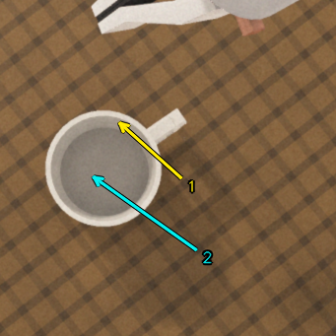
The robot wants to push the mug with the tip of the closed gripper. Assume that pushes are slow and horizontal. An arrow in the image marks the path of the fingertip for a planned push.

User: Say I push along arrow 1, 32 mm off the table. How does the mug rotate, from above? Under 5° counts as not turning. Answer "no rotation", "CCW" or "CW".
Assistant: CCW
